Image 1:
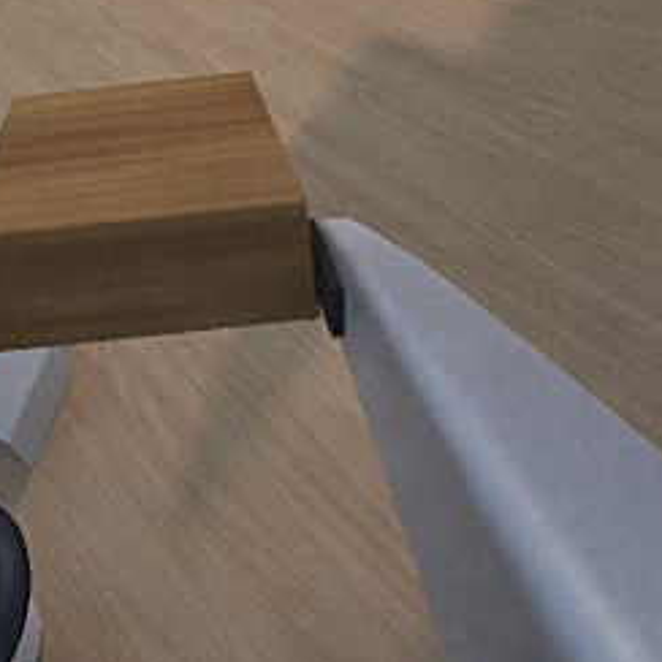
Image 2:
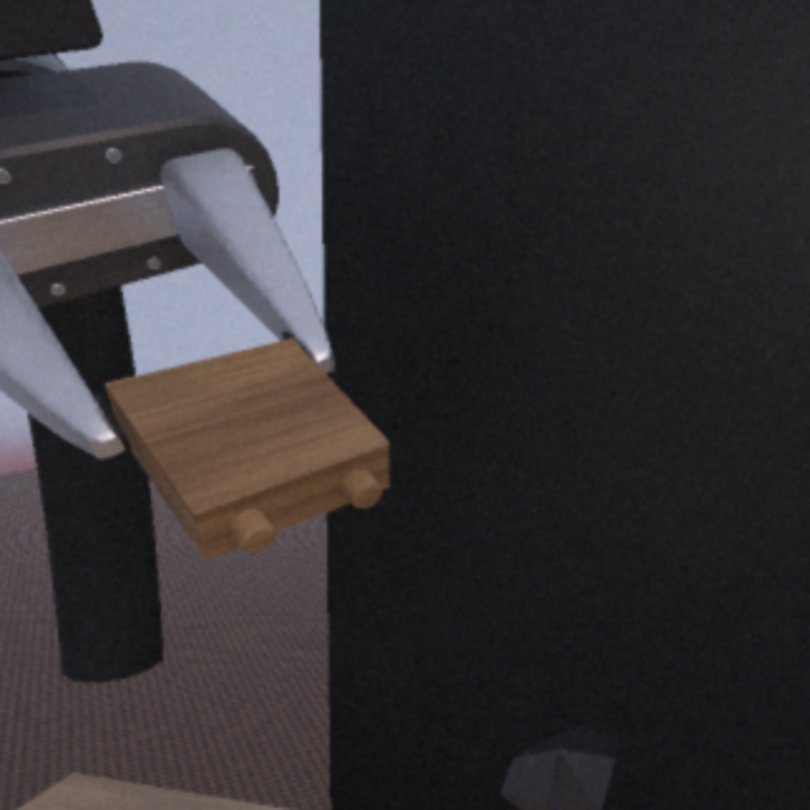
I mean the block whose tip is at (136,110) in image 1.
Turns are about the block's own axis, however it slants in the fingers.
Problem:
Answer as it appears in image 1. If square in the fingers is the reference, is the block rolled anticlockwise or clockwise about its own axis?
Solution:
Anticlockwise
